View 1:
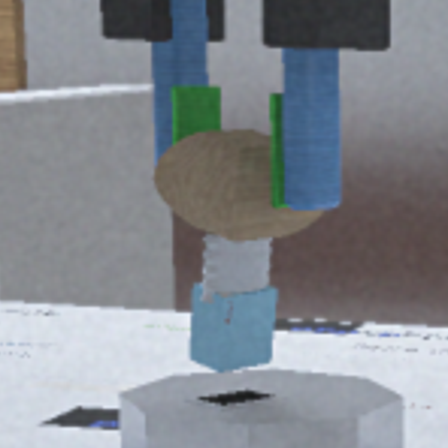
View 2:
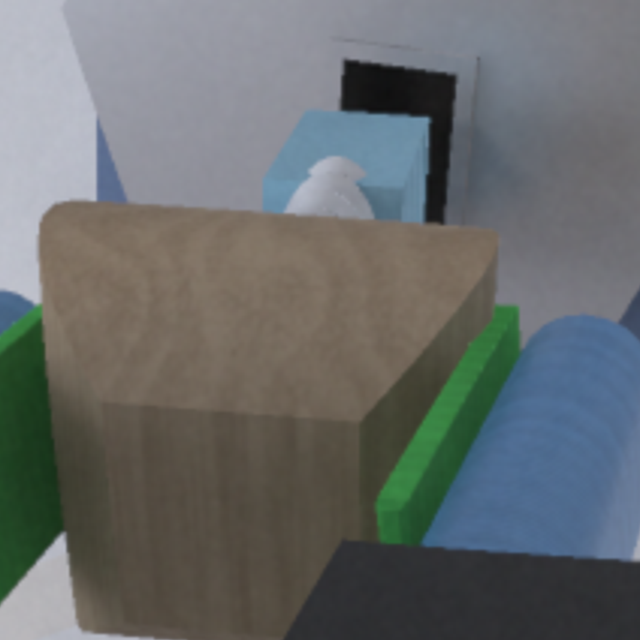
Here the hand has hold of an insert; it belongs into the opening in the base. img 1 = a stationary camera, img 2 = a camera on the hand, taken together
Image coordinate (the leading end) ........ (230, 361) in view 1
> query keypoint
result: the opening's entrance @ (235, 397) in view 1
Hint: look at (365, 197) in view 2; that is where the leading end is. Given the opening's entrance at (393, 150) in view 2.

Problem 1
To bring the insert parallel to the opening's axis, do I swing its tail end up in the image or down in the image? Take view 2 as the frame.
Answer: Up
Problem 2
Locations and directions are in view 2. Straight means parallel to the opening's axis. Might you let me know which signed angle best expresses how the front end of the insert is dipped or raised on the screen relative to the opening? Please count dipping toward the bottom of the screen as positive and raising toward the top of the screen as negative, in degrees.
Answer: -3°
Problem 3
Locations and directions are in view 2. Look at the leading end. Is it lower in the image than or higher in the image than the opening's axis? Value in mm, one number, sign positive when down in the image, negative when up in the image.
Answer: +2.2
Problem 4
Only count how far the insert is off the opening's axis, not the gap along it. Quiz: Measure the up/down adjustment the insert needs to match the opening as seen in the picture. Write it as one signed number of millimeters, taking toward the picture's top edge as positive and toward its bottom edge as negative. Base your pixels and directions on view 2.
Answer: +2.2 mm
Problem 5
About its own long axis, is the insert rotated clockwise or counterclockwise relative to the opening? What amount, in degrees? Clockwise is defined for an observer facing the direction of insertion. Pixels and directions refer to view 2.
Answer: Counterclockwise, 1°
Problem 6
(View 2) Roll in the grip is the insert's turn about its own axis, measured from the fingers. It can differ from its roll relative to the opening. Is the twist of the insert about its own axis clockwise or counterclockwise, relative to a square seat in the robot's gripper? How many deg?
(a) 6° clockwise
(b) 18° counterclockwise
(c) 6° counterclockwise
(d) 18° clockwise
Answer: a
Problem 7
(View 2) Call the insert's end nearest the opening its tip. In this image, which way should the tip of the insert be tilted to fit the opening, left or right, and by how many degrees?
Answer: Right, 9 degrees
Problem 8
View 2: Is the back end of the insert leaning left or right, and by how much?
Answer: Right, 9°
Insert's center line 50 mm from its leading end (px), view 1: (241, 200)
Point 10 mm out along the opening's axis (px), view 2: (367, 175)
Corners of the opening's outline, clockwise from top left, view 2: (343, 58), (457, 74), (443, 240), (333, 223)
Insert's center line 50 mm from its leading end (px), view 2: (279, 408)
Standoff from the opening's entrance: 11.4 mm
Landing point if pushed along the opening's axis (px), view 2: (395, 167)
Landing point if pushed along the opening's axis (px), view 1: (231, 398)
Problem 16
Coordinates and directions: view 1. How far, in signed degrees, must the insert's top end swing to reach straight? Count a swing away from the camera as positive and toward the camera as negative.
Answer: +8°
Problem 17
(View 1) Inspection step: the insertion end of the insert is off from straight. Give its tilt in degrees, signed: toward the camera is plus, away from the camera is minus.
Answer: -8°
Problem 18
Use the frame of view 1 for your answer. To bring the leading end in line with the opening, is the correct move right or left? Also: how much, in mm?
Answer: Right, 1.4 mm
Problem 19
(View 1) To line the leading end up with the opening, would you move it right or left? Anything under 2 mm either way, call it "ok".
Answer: ok
